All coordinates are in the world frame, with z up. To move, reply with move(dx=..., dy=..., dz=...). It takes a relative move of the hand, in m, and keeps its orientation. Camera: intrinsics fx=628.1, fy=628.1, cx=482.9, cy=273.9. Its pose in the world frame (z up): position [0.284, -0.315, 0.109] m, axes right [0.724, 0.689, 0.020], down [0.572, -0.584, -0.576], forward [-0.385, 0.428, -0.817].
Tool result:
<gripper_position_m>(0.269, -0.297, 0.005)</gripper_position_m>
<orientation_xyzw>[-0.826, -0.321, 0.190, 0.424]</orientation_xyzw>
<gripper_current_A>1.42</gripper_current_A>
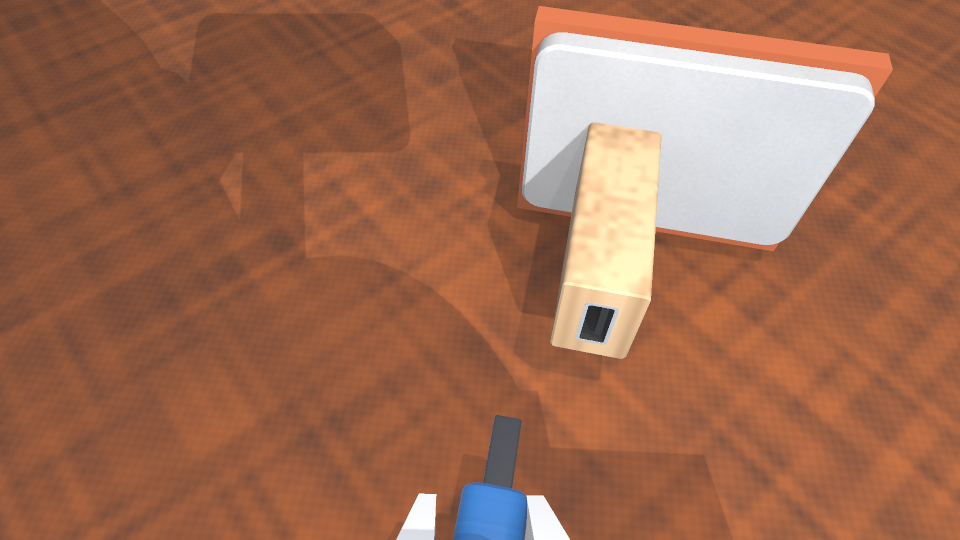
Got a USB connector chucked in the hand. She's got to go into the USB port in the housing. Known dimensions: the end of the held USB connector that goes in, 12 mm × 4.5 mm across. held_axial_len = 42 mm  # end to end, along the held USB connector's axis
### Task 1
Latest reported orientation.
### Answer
[-0.826, -0.321, 0.190, 0.424]
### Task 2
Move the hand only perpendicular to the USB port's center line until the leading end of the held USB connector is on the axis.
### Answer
move(dx=0.011, dy=0.007, dz=0.002)
